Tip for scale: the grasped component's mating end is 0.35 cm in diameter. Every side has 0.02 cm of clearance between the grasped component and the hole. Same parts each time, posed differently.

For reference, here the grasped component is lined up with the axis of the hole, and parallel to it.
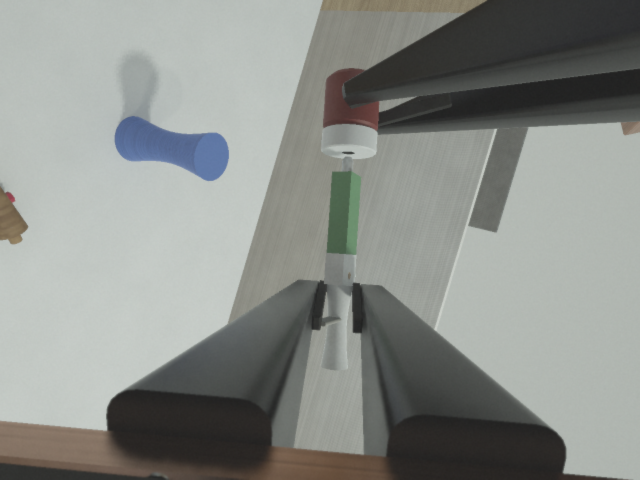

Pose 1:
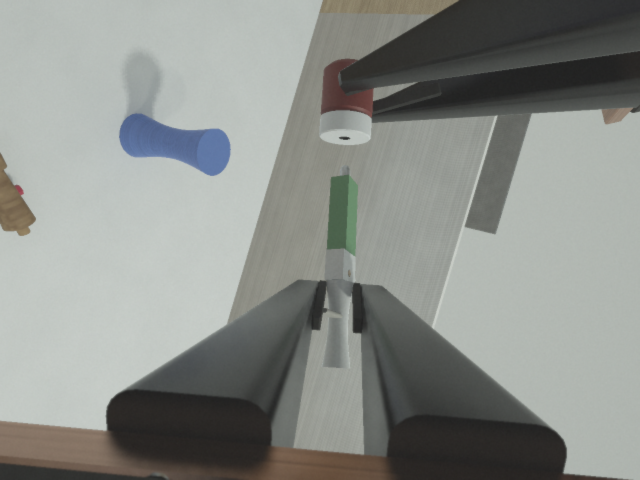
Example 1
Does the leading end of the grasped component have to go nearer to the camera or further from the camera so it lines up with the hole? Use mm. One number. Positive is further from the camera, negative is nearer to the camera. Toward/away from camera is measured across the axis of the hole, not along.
-1
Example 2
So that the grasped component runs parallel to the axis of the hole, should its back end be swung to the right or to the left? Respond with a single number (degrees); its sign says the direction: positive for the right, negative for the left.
-1
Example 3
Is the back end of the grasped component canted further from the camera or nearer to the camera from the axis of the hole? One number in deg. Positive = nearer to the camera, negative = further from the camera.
14
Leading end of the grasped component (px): [345, 166]
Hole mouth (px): [344, 138]
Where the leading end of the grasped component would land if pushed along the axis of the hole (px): [347, 139]
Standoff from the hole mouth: 9 mm

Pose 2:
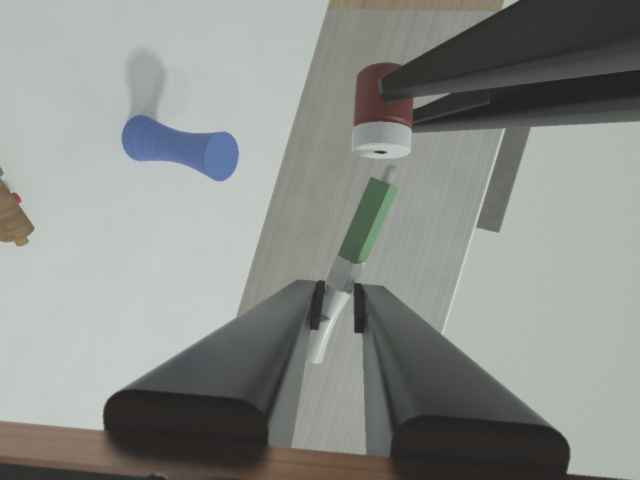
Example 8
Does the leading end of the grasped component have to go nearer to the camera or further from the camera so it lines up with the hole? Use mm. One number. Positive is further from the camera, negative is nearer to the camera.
2
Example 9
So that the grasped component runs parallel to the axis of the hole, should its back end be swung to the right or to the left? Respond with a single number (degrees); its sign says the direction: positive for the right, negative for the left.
20
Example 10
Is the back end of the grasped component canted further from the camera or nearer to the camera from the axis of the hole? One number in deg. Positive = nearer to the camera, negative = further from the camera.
-11
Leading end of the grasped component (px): [392, 165]
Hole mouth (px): [380, 152]
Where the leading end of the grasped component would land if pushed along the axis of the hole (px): [393, 151]
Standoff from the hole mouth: 4 mm

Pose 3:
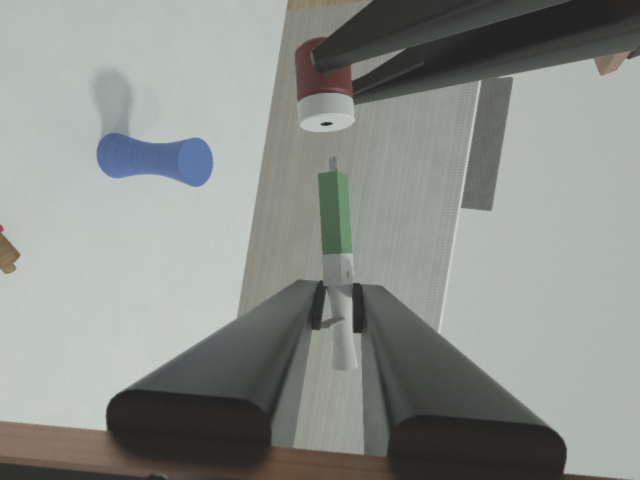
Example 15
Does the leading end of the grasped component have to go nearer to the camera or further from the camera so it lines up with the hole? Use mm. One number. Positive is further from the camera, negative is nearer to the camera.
-2
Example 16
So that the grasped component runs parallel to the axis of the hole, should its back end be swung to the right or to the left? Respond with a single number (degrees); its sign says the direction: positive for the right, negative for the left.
0
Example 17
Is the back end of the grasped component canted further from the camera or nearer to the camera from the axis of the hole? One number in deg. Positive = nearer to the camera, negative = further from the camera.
0
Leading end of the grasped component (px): [332, 157]
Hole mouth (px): [326, 123]
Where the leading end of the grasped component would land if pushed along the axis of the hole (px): [330, 125]
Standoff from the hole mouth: 10 mm

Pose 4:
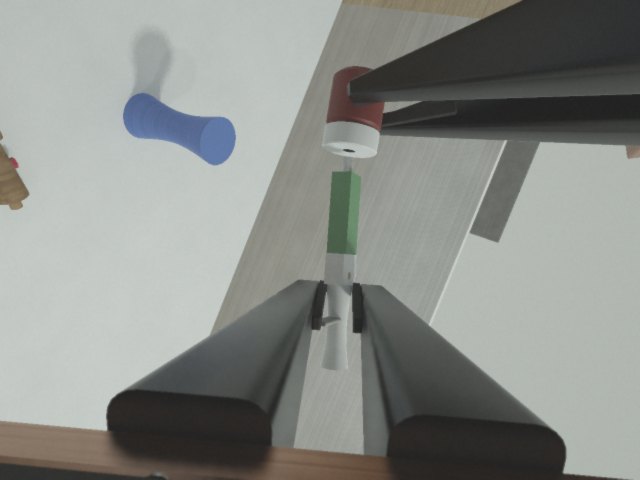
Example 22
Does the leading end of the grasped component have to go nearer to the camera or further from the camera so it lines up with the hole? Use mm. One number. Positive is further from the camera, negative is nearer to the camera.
0
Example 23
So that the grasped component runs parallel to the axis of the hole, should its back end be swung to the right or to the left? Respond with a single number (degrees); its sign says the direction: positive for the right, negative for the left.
-5
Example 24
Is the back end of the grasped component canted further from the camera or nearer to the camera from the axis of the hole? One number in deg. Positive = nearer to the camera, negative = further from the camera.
1
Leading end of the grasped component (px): [348, 157]
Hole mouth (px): [349, 150]
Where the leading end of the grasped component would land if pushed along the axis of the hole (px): [349, 150]
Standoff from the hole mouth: 2 mm

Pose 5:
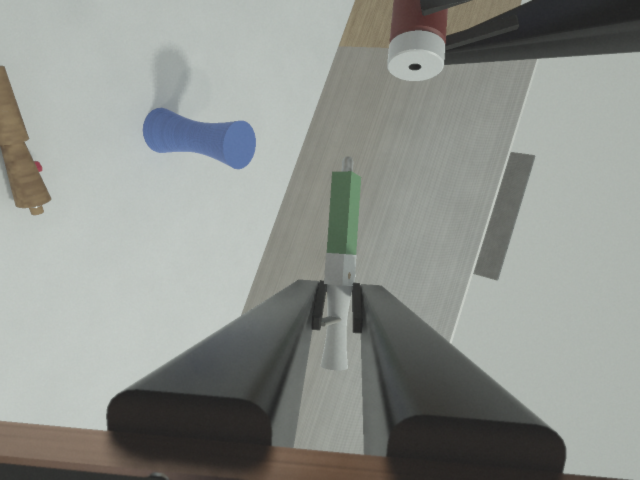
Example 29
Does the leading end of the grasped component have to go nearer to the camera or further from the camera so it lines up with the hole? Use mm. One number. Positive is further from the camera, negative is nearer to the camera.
-3
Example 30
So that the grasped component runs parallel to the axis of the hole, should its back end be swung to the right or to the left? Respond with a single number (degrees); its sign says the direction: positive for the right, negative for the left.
-2
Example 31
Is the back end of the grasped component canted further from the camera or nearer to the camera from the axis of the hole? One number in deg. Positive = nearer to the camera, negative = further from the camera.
-7
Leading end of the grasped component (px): [348, 157]
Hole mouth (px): [414, 67]
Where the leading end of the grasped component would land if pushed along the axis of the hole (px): [357, 69]
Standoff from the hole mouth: 30 mm

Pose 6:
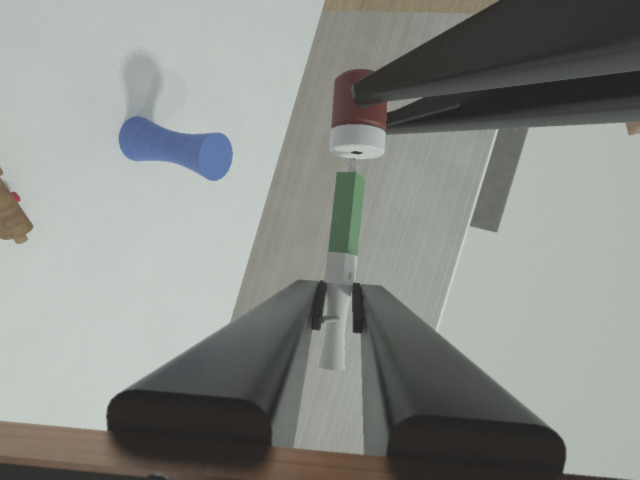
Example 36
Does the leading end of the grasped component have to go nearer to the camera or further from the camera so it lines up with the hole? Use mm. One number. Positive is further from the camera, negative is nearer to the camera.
-1
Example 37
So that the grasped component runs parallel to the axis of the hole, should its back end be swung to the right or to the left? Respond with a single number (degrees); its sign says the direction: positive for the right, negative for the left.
2
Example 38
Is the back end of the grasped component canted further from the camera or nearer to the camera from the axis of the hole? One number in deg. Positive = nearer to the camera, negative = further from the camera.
3
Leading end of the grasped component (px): [353, 158]
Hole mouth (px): [356, 152]
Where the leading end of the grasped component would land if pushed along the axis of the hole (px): [353, 153]
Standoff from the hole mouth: 2 mm

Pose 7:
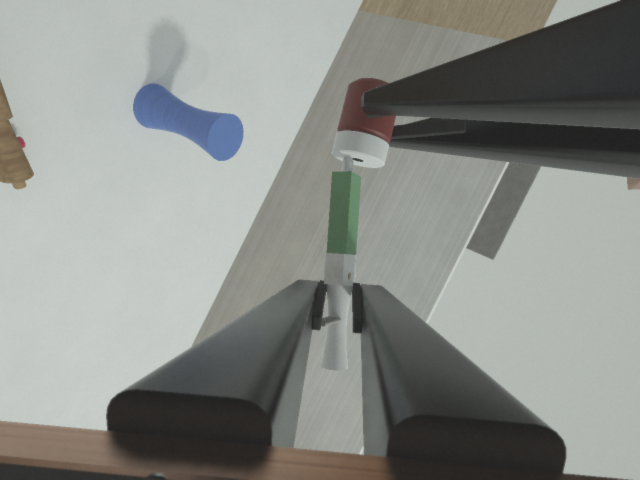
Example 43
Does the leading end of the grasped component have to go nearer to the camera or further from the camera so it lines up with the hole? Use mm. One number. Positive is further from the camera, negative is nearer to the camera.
3
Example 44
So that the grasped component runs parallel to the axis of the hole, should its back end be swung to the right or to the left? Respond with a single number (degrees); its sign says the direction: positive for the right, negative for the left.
-10
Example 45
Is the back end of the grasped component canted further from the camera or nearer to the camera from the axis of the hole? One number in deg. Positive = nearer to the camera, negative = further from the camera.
0
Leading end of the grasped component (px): [348, 157]
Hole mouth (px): [357, 159]
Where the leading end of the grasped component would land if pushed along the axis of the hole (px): [348, 155]
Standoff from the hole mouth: 1 mm
